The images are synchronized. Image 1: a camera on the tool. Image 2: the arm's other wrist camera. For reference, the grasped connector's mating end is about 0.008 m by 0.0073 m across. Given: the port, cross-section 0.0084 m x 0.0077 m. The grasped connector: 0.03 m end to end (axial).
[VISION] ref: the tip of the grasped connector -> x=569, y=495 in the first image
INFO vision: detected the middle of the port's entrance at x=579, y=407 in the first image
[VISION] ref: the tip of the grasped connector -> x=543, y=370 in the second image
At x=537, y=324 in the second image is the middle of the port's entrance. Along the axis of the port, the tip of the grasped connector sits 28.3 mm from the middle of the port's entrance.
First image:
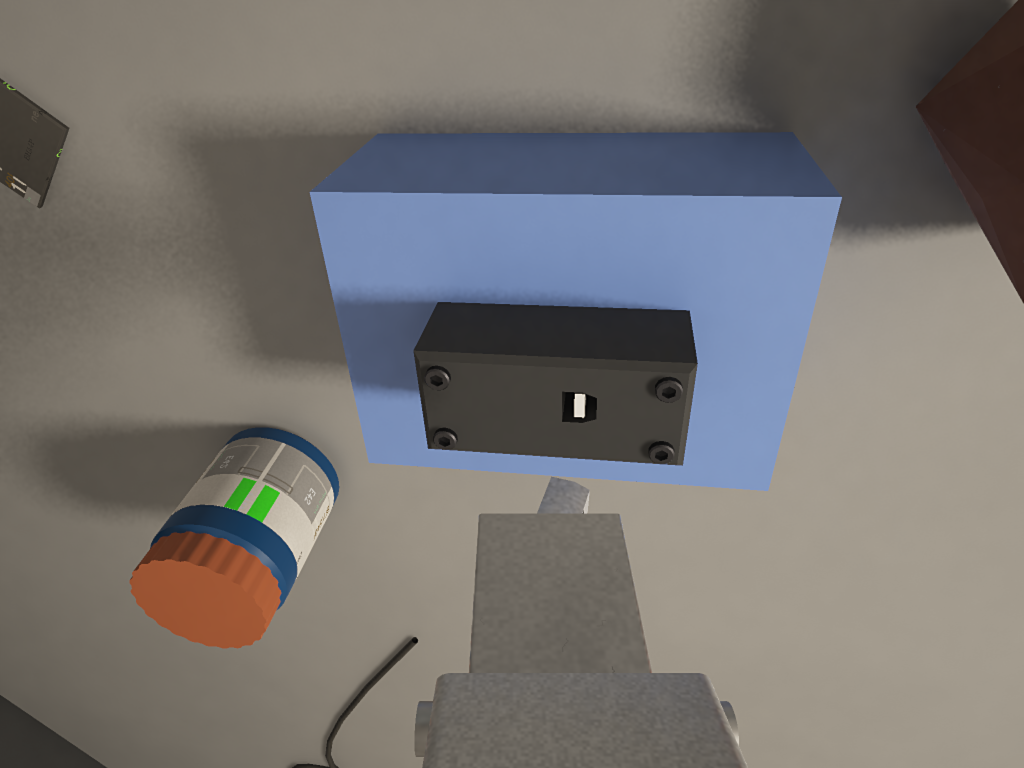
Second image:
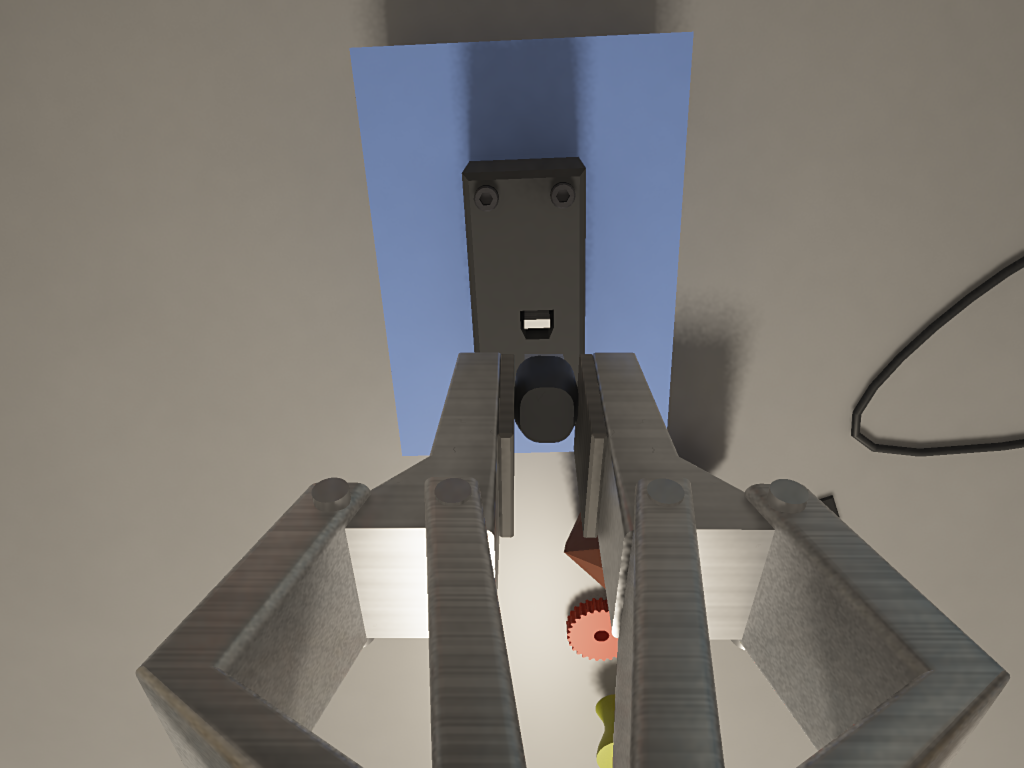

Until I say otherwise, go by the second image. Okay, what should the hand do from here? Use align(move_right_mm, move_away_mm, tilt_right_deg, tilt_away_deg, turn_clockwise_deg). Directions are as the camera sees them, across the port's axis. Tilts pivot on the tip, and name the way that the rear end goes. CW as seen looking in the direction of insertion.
align(-0.8, 0.0, 0, 10, -2)
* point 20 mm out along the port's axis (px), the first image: x=572, y=468
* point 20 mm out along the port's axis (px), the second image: x=538, y=355
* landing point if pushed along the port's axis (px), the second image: x=540, y=324
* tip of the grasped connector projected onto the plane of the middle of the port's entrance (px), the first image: x=579, y=404
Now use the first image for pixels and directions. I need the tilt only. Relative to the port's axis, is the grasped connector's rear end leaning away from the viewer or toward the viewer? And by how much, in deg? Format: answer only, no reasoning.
away, 1°
